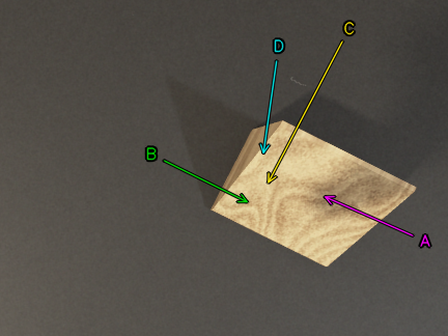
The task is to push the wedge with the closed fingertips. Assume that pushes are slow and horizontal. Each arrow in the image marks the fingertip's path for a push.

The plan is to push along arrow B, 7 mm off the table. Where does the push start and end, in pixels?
From [164, 160] to [246, 201]

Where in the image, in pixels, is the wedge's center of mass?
[306, 186]

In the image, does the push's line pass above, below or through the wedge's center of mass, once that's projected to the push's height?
Below it

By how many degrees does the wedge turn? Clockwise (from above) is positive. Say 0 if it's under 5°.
-17
